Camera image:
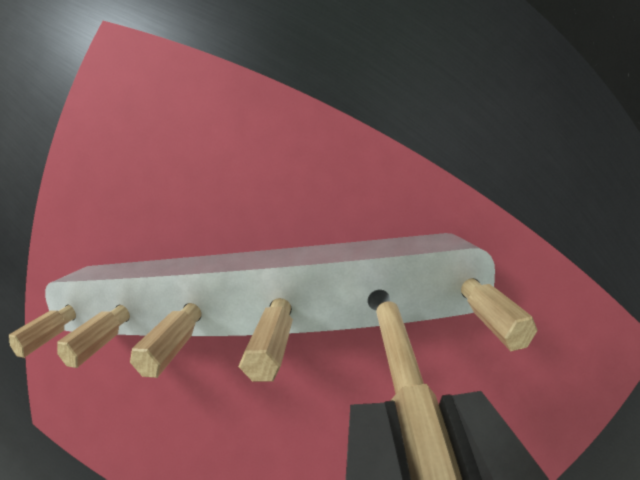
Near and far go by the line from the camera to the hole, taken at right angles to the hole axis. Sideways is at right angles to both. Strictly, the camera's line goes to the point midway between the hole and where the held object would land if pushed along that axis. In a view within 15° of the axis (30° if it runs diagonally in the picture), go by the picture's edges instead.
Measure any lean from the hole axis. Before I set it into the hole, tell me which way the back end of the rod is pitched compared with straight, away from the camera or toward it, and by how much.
Away from the camera by 11°
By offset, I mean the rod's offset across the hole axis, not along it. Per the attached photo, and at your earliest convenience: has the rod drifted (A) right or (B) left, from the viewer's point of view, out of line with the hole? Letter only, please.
A
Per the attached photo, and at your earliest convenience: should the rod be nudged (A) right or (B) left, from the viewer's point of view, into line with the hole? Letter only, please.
B
